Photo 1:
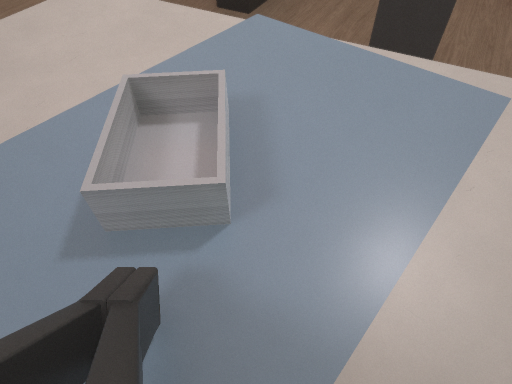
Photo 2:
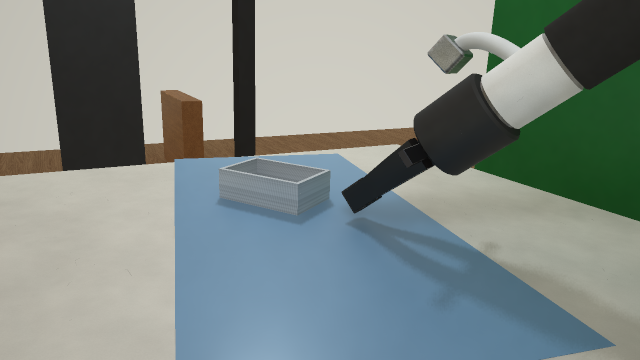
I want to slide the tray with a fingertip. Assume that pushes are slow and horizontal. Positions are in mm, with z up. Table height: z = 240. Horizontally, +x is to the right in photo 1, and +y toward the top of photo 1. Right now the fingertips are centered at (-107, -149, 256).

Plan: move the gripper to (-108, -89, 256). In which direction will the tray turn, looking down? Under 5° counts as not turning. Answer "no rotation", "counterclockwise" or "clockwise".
no rotation

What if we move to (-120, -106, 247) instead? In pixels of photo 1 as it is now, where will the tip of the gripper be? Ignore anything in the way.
(137, 221)

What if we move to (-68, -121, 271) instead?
(236, 214)
